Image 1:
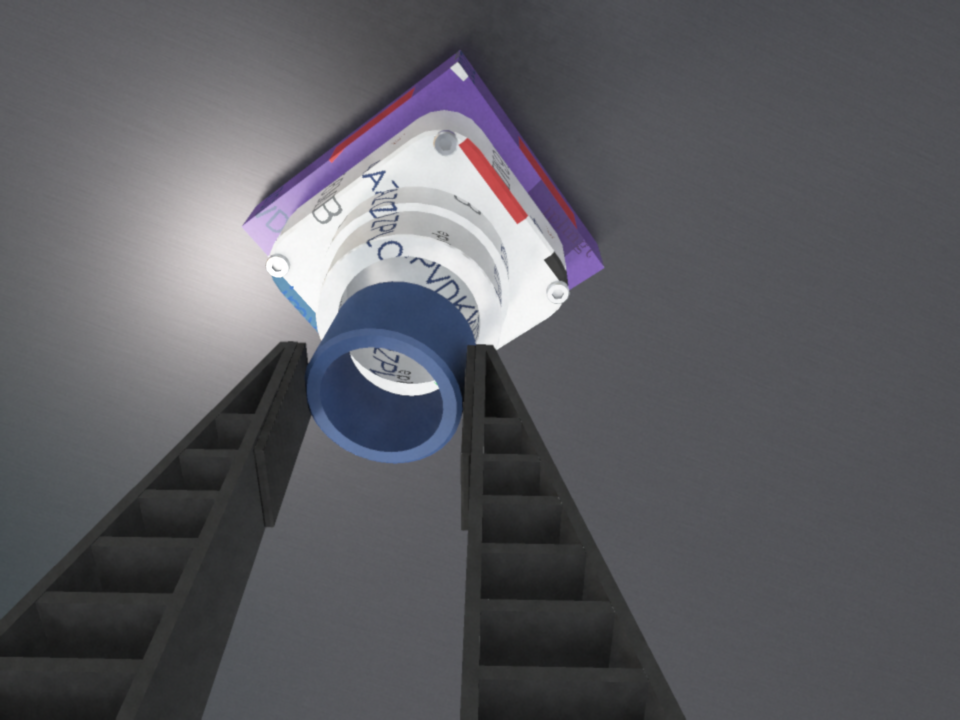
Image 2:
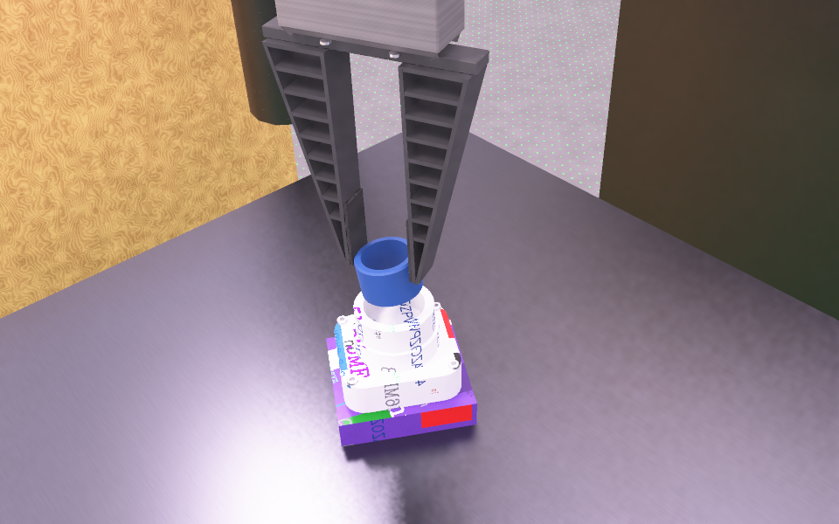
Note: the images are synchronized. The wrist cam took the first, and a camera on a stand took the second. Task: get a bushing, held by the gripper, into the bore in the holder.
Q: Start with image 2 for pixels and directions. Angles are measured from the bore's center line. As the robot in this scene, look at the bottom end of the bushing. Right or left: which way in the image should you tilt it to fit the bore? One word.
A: left

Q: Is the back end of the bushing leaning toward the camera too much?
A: No
